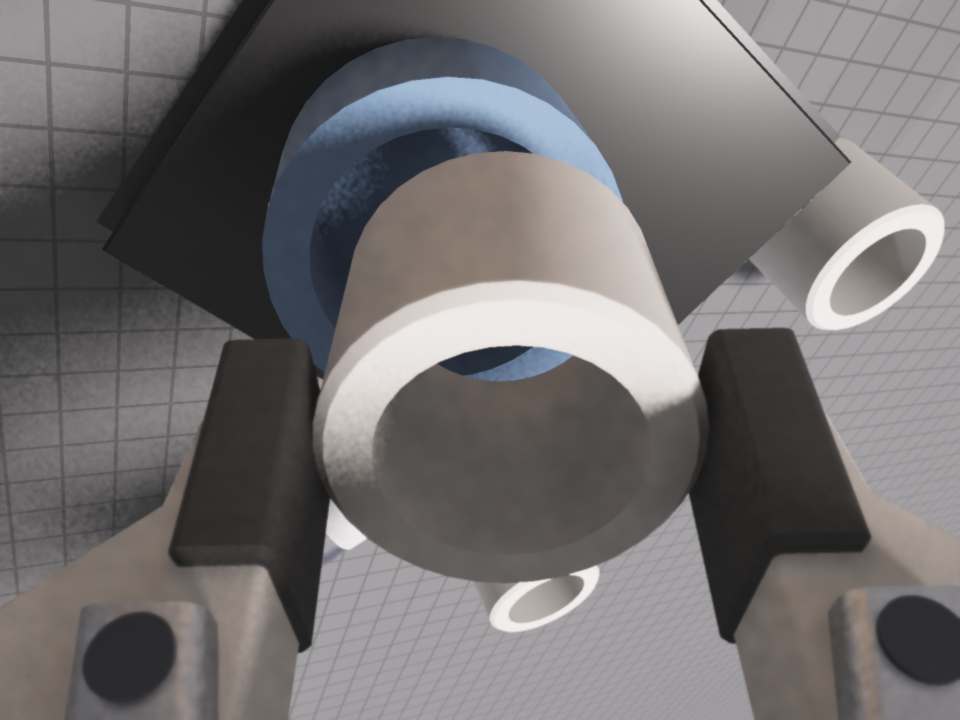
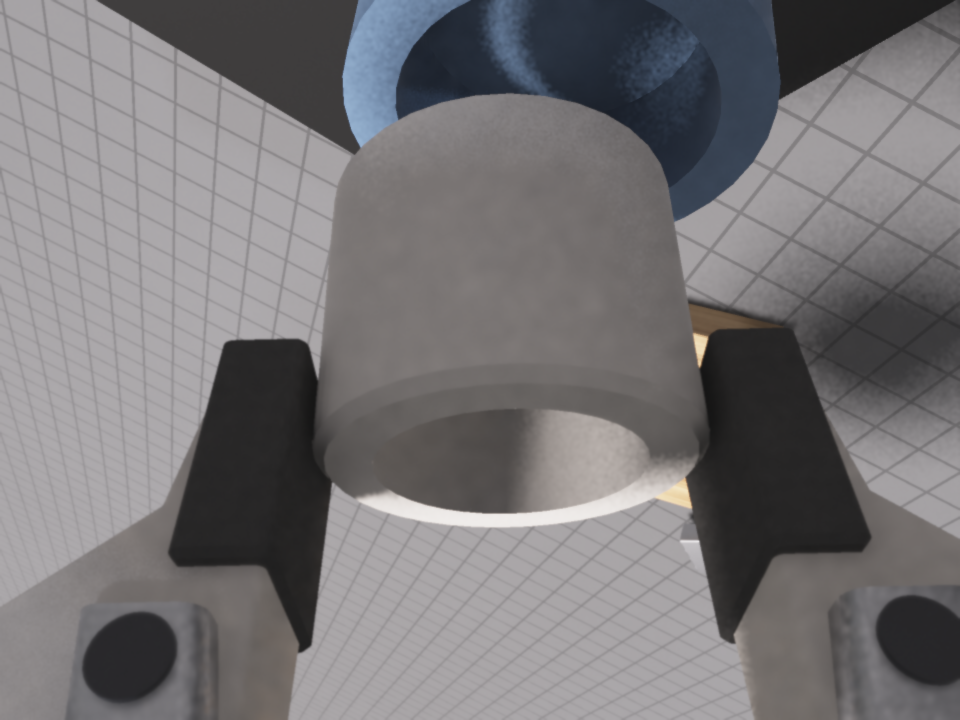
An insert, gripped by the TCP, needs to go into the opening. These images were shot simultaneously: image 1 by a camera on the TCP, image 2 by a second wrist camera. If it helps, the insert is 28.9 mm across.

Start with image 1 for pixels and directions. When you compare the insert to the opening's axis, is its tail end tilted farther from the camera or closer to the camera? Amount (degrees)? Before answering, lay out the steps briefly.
If it were straight, the insert would be seen about 30° from end-on
It's seen about 31° from end-on
Its tail end leans 31 - 30 = 1° farther from the camera, so its leading end points closer to the camera
Answer: 1 deg farther
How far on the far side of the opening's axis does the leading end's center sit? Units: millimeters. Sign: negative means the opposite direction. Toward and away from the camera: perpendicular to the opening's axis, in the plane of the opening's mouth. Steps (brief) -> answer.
Image 1: leading end at (500, 296), opening at (449, 263)
Image 2: leading end at (501, 221), opening at (555, 120)
Let g be the gap along the axis, d the offset away from image 1's camera, and s the offset to the right in image 1
s ≈ 4.3 mm
In image 1 it looks 3.9 mm out along the axis: 0.45 g + 0.89 d - 0.05 s = 3.9
In image 2 it looks 8.6 mm out along the axis: 0.72 g - 0.68 d + 0.1 s = 8.6
Solving: g = 10.6 mm, d = -0.8 mm
Answer: -0.8
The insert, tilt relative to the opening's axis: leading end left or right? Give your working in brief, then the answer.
Leading end at (500, 296)
20 mm back along its center line: (509, 432)
If it were straight, that would be at (536, 423)
The difference has a component of 28.7 px left
At about 13.25 px/mm, that's 28.7 / 13.25 = 2.2 mm
Its tail end leans asin(2.2 / 20) = 6° that way, so its leading end points right
Answer: right
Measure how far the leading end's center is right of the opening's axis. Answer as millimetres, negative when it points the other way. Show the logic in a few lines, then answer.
Leading end at (500, 296), opening at (449, 263)
Gap along the axis ≈ 10.6 mm
Pushed straight in, it lands at (487, 248)
Its miss has a component of 40.7 px right
Scale that way ≈ 9.36 px/mm
Offset = 40.7 / 9.36 = 4.3 mm
Answer: +4.3
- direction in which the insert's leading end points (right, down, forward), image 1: [-0.01, -0.58, 0.82]
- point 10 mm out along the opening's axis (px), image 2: (550, 208)
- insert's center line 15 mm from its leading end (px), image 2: (507, 371)
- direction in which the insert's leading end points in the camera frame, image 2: [-0.02, -0.87, 0.49]
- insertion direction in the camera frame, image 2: [0.08, -0.89, 0.46]
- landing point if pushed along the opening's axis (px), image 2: (509, 129)
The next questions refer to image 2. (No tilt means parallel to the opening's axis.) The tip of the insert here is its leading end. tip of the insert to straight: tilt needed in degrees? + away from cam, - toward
-2°
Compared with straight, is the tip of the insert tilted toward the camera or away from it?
The tip is tilted 2° away from the camera.
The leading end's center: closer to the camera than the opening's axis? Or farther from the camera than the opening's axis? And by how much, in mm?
1.5 mm farther
